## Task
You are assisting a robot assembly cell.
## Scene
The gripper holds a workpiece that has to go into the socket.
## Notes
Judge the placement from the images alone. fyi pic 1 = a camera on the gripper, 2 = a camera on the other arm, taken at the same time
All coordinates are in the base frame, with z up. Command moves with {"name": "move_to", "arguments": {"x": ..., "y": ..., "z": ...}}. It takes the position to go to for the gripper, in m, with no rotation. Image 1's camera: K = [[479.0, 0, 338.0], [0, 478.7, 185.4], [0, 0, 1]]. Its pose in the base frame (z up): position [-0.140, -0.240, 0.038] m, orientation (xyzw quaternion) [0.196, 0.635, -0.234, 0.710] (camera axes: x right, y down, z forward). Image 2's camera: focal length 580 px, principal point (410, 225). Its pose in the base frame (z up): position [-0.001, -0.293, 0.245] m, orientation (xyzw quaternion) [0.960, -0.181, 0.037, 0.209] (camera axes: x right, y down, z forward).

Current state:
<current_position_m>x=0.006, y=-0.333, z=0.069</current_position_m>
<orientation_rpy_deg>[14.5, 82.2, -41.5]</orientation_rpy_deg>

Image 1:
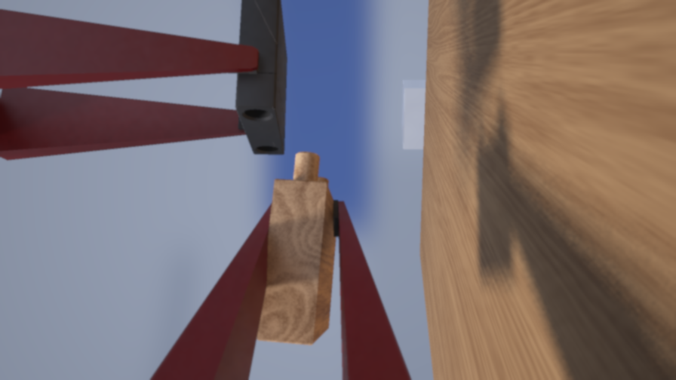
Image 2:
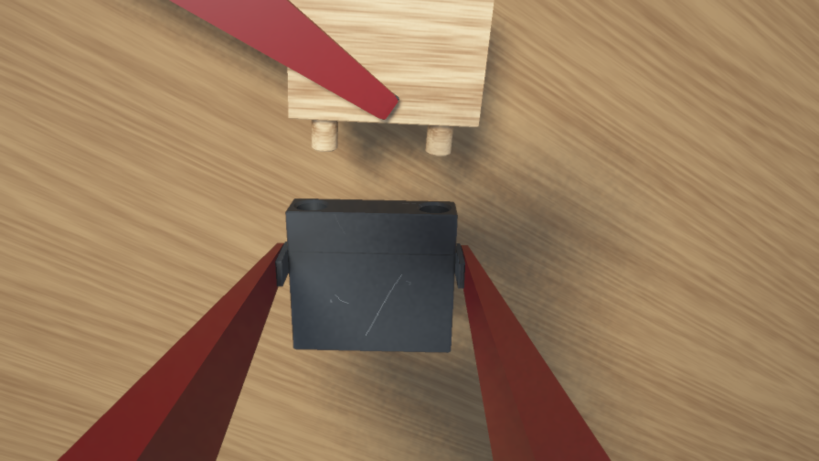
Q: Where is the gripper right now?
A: x=0.006, y=-0.333, z=0.069
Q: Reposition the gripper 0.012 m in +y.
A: {"name": "move_to", "arguments": {"x": 0.006, "y": -0.321, "z": 0.069}}
